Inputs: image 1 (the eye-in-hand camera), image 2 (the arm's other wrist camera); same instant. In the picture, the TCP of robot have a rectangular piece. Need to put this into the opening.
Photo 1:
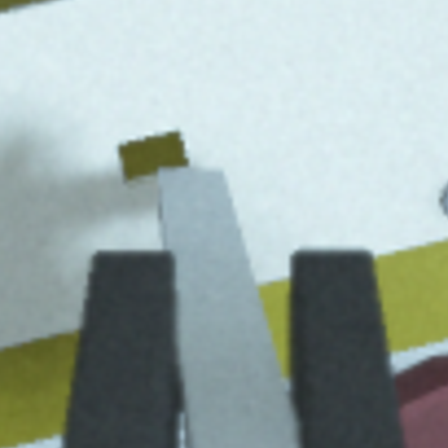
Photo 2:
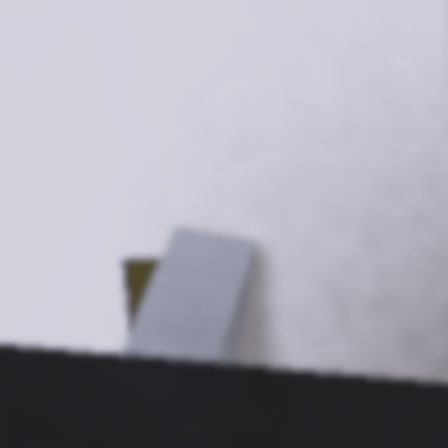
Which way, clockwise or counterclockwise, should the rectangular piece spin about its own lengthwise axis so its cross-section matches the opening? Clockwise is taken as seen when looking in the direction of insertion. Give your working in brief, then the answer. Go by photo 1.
Across its tip, its midline runs from (157, 191) to (223, 189)
Matched to the opening, that would run from (158, 198) to (222, 183)
So it's rolled about 13° clockwise
Answer: counterclockwise
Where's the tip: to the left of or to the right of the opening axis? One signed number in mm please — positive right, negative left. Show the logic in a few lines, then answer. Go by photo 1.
Tip at (190, 190), opening at (153, 158)
Gap along the axis ≈ 5.3 mm
Pushed straight in, it lands at (187, 176)
Its miss has a component of 31.1 px right
Scale that way ≈ 7.91 px/mm
Offset = 31.1 / 7.91 = 3.9 mm
Answer: 3.9
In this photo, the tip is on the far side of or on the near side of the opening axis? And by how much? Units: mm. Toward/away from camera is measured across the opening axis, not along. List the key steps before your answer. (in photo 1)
Photo 1: tip at (190, 190), opening at (153, 158)
Photo 2: tip at (207, 288), opening at (167, 312)
Let g be the gap along the axis, d the offset away from photo 1's camera, and s the offset to the right in photo 1
s ≈ 3.9 mm
In photo 1 it looks 4.5 mm out along the axis: 0.32 g + 0.95 d - 0.03 s = 4.5
In photo 2 it looks -2.2 mm out along the axis: 0.37 g - 0.19 d - 0.91 s = -2.2
Solving: g = 5.2 mm, d = 3.1 mm
Answer: far side, 3.1 mm
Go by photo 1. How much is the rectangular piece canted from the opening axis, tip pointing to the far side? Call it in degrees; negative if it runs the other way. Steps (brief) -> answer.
If it were straight, the rectangular piece would be seen about 20° from end-on
It's seen about 17° from end-on
Its rear end leans 20 - 17 = 3° to the near side, so its tip points to the far side
Answer: 3
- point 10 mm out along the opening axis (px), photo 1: (156, 184)
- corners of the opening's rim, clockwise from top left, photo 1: (115, 144), (180, 128), (191, 171), (127, 187)
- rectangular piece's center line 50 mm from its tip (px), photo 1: (221, 349)
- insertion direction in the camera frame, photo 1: [-0.11, -0.37, 0.92]
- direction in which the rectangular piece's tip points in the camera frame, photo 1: [-0.11, -0.32, 0.94]
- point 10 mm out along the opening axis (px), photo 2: (155, 365)
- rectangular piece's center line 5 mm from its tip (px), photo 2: (197, 314)
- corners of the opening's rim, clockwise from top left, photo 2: (121, 258), (205, 254), (214, 365), (131, 369)
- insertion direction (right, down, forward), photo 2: [0.11, -0.41, 0.90]
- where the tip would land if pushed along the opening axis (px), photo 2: (213, 261)
